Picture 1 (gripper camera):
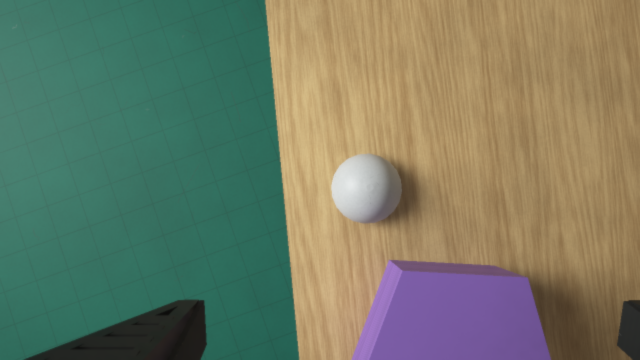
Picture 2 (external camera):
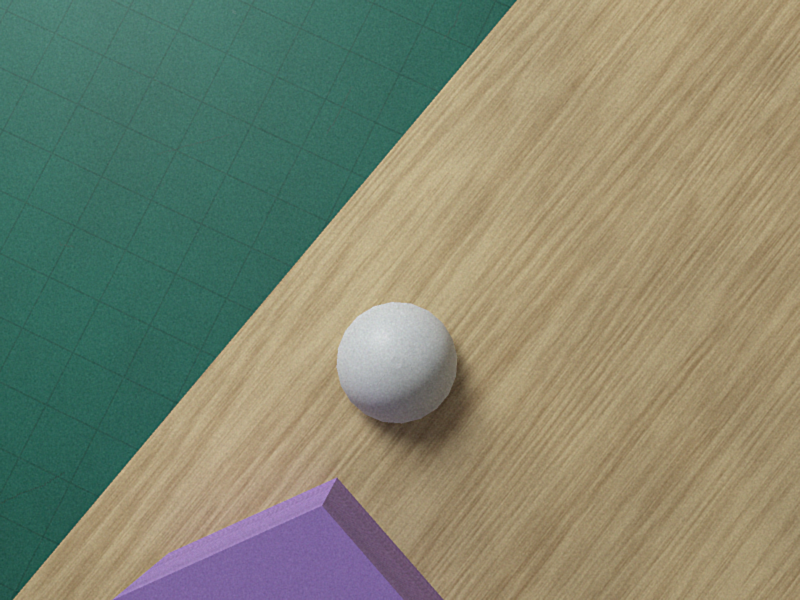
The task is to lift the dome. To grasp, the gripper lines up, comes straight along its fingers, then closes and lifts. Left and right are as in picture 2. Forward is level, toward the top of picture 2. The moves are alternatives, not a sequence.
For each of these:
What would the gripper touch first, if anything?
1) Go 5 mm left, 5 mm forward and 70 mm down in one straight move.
Nothing
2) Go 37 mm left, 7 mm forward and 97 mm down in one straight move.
The pentagonal block
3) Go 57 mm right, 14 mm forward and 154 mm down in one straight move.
The table
